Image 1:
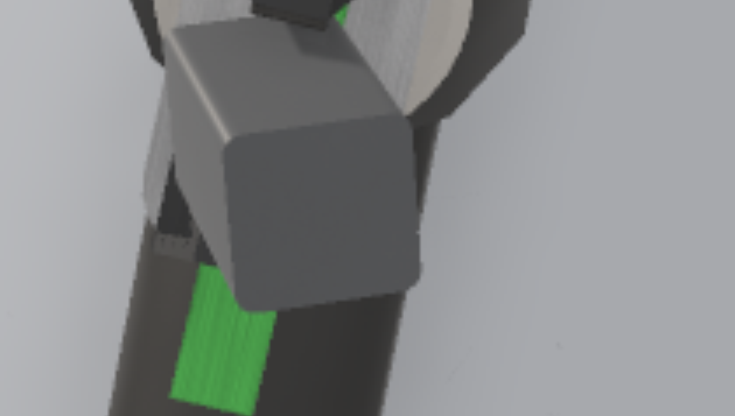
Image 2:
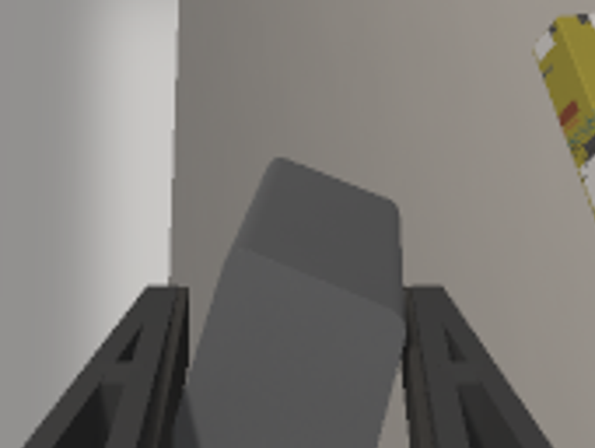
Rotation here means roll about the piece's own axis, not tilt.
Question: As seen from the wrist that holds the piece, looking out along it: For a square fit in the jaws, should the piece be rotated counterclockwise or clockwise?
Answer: Counterclockwise
